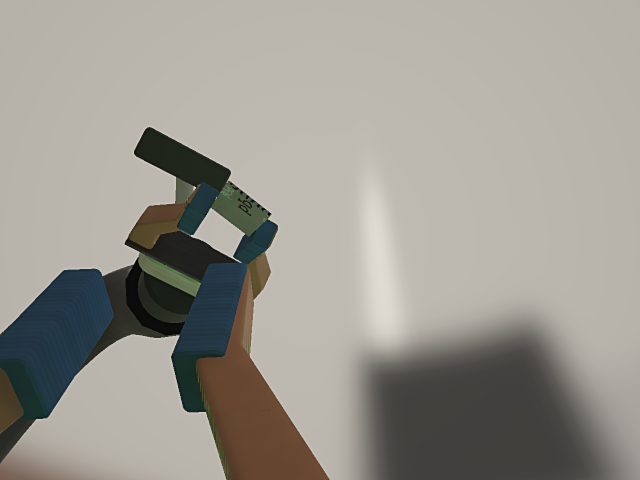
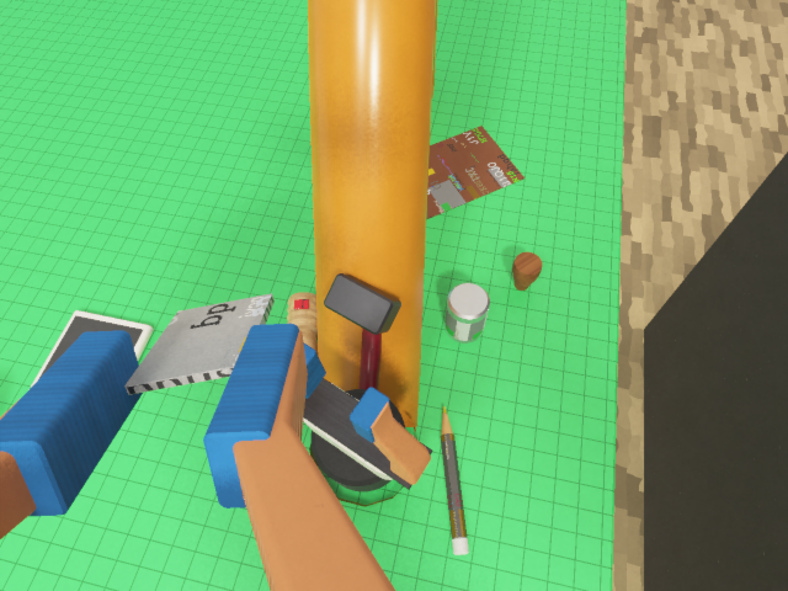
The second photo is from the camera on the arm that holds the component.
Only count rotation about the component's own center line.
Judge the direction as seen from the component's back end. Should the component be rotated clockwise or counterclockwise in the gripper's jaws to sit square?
Clockwise

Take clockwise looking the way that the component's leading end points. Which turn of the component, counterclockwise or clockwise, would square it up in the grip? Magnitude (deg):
Clockwise, 9°

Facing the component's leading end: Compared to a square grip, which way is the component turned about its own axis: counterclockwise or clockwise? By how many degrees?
Clockwise, 9°

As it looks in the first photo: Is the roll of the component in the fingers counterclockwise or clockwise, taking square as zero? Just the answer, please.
Clockwise

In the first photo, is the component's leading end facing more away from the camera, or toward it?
Toward
